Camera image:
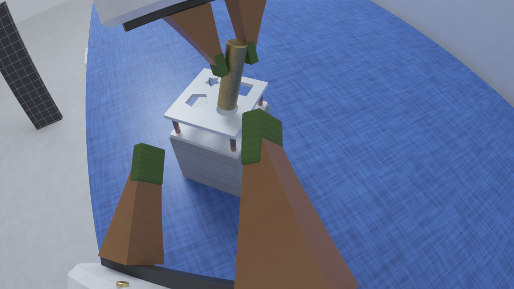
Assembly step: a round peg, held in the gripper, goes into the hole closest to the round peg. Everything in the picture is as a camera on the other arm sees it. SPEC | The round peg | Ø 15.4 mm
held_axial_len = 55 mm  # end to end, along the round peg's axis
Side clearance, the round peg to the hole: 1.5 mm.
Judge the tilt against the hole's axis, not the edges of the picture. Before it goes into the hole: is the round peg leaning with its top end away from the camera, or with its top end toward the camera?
away
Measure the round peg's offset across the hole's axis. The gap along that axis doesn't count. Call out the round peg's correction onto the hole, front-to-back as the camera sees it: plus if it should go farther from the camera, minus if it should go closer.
+4.8 mm
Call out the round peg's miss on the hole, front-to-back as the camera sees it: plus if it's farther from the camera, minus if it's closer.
-4.8 mm
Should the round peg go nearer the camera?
No
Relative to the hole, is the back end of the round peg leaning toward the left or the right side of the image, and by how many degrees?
Toward the right side, 13 degrees
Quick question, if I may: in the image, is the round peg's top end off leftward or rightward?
It is off 13° rightward.
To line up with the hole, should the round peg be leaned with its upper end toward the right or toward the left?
Its upper end should be leaned toward the left.
